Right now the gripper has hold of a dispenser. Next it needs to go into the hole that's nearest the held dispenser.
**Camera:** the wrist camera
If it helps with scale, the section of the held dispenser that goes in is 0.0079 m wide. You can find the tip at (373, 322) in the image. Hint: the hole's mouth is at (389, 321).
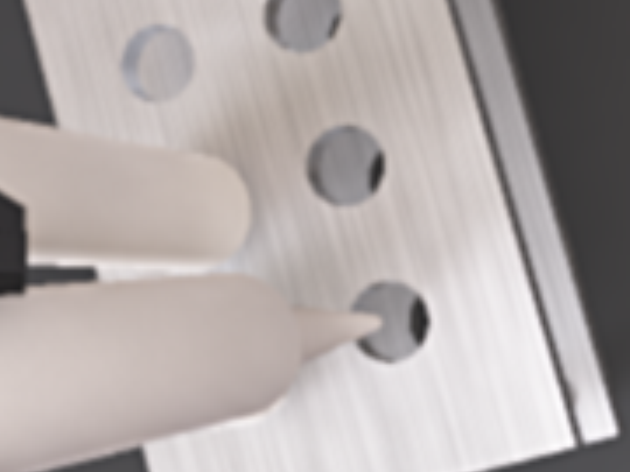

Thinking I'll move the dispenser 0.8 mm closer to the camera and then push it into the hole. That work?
No. Swing the dispenser's rear end 2.3° up in the image, pivoting on its tip. Then make that move, and push it straight in.
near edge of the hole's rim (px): (429, 321)
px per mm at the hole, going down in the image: 9.7
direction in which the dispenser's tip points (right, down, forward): [0.39, -0.02, 0.92]
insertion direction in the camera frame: [0.39, 0.02, 0.92]
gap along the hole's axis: 3.3 mm
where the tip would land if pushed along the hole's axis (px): (382, 322)
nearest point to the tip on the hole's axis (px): (380, 321)
